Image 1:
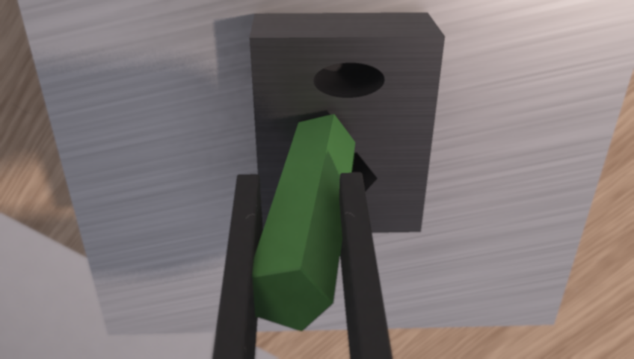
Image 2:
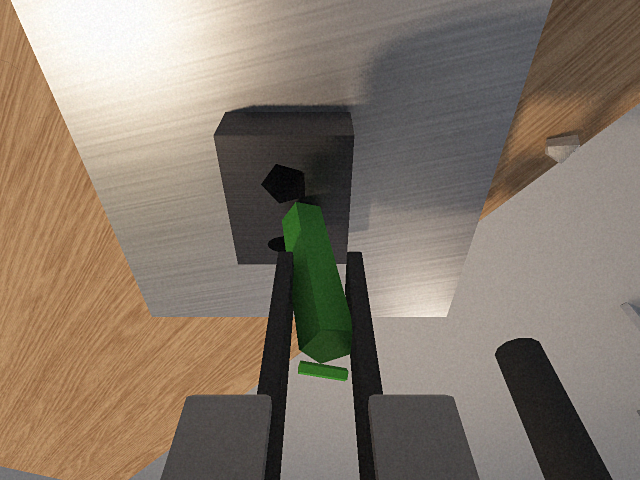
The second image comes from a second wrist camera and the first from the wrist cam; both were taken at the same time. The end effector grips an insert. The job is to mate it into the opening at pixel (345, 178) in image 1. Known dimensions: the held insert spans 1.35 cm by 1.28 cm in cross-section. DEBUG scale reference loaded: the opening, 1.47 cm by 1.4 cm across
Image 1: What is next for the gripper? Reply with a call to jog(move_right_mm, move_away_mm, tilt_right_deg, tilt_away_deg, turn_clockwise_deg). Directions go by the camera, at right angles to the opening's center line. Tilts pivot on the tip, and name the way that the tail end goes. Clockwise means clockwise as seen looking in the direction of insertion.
jog(3.9, 12.3, 9, 0, 0)
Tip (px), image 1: (324, 139)
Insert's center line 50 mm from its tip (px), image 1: (288, 295)
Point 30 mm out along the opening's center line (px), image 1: (357, 259)
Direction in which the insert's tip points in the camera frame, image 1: [0.12, -0.53, 0.84]
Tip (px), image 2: (303, 217)
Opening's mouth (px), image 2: (285, 184)
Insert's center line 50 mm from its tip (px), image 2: (328, 342)
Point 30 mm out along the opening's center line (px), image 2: (276, 245)
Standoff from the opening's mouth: 0.2 cm
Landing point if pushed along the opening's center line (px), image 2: (303, 214)
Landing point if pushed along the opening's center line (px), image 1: (323, 135)
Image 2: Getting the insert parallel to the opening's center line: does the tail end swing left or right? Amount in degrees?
Left, 9°
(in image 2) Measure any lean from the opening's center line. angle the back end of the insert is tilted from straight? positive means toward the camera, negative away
+2°
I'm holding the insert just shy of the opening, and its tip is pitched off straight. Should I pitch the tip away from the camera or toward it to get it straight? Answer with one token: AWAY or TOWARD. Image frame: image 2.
TOWARD
